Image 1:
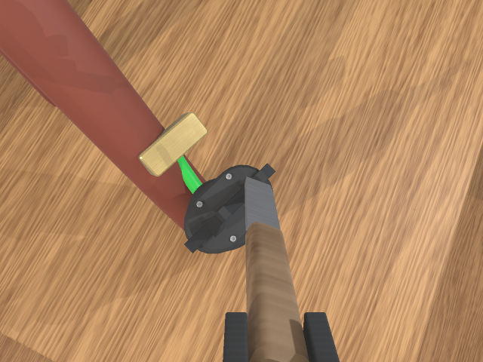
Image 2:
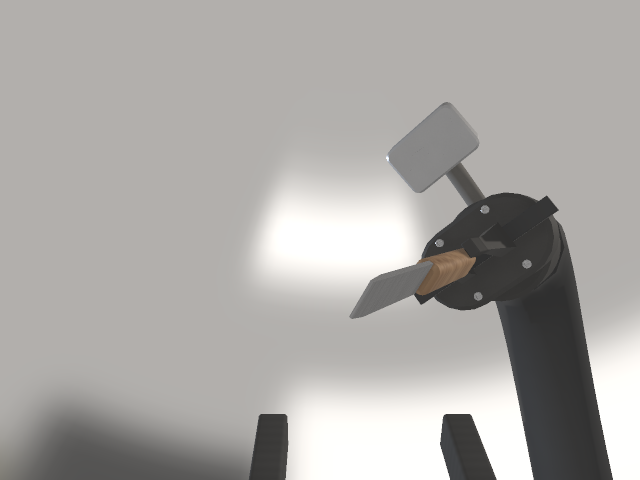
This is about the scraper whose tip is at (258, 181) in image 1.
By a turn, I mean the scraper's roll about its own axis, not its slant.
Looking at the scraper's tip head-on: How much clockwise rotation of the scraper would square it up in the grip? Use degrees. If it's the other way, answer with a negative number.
21

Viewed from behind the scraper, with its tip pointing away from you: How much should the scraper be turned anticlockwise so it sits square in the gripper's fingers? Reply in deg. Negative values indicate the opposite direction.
21

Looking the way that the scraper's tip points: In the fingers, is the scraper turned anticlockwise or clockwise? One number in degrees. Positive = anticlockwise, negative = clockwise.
-21

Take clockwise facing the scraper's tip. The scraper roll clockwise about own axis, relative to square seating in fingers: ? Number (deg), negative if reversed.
-21
